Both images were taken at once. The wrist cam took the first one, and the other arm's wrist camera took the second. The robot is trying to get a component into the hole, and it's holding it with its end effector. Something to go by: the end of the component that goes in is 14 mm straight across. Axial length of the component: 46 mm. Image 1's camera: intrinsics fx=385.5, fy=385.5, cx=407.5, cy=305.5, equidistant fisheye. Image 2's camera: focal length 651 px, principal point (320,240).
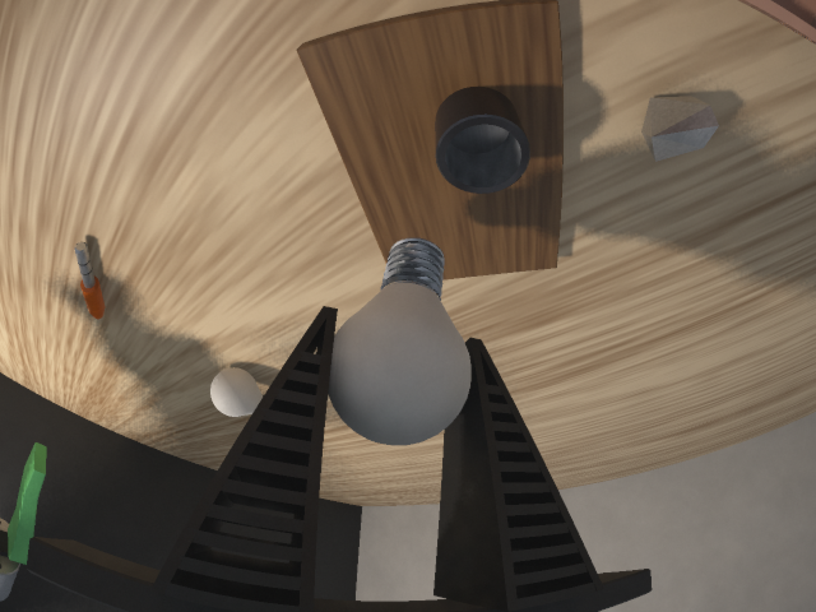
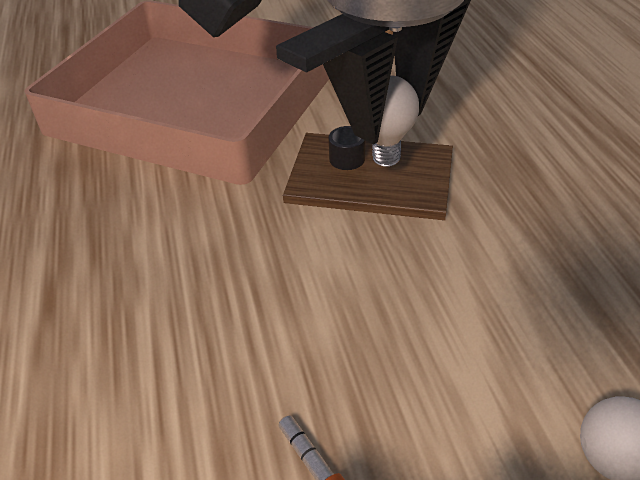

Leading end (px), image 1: (416,255)
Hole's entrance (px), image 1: (483,157)
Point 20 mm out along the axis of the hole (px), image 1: (495,223)
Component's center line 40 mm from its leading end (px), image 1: (391,414)
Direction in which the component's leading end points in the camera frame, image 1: [0.13, -0.81, 0.56]
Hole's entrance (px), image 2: (346,136)
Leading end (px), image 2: (386,157)
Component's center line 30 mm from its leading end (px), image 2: (387,109)
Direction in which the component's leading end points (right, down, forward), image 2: [0.06, 0.65, 0.76]
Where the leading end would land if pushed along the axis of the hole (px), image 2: (386,162)
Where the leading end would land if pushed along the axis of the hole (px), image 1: (417,247)
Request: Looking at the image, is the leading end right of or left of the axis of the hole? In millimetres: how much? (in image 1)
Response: Left, 15.6 mm
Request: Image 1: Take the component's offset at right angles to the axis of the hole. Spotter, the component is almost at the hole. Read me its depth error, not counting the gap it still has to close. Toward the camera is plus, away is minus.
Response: -25.6 mm
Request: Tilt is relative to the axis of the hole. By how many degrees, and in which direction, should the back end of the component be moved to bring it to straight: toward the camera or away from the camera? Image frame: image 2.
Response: 5°, away from the camera
